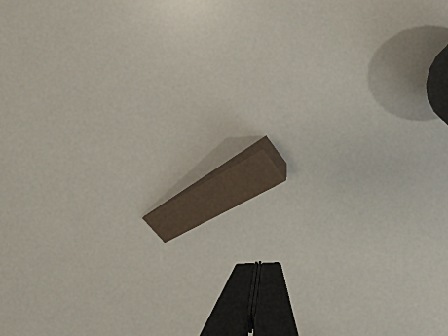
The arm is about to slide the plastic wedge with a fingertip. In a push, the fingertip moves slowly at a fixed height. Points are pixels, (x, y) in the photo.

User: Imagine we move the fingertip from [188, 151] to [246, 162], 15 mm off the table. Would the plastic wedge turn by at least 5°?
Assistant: Yes.
